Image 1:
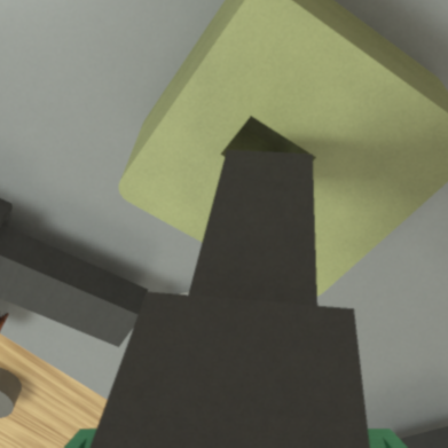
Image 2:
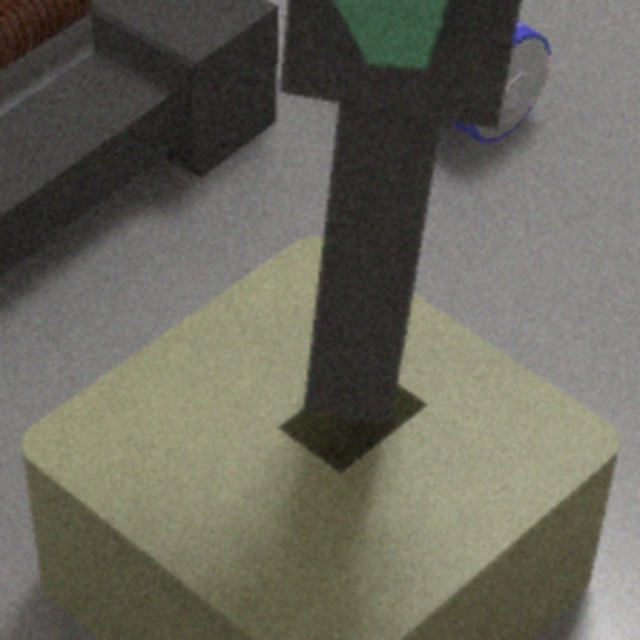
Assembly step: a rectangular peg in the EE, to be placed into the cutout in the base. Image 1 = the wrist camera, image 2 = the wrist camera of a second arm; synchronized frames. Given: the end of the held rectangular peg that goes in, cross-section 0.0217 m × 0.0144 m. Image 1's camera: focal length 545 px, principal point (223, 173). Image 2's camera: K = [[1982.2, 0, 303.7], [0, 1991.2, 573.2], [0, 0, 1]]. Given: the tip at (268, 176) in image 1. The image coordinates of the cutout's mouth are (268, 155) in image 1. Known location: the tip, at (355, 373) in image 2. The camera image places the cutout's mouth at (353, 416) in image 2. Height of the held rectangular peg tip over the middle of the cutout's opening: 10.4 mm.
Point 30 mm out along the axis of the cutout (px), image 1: (269, 223)
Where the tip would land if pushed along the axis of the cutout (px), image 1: (268, 155)
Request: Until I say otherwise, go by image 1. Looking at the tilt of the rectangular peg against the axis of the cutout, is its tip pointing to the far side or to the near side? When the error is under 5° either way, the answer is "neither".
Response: neither
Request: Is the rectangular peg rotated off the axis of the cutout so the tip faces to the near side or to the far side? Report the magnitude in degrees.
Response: Far side, 3.5°
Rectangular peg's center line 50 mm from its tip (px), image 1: (253, 314)
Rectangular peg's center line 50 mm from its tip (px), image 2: (391, 122)
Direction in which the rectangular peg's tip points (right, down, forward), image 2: [-0.09, 0.66, 0.75]
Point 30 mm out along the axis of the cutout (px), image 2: (360, 286)
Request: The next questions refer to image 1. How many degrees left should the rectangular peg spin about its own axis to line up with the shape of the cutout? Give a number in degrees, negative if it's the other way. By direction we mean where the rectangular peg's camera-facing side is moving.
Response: -34.6
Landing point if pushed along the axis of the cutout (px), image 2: (353, 416)
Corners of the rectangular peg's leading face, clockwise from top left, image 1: (226, 149), (312, 154), (308, 202), (226, 197)
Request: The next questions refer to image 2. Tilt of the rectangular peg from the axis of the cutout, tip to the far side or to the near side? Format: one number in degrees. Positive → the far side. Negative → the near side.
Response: -3.4
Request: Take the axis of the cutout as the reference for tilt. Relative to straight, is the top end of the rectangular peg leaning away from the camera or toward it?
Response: It leans 3.4 degrees away from the camera.
